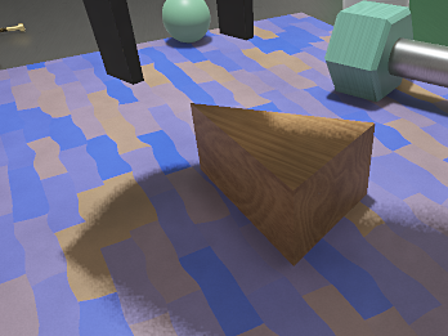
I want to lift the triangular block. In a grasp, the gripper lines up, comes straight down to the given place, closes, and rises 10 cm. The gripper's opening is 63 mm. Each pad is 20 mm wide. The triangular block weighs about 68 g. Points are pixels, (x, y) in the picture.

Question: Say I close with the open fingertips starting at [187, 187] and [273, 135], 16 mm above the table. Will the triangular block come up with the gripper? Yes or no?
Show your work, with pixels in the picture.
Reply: Way in: clear.
The fingers overlap it by 24 mm from their tips.
Width at the pads: 26 mm
Once gripped, the pads press on it about 20° from head-on.
Weight: about 68 g
Center of mass: [283, 171], 31 mm horizontally from the middle of where it's gripped
The pads can hold that.
Answer: Yes
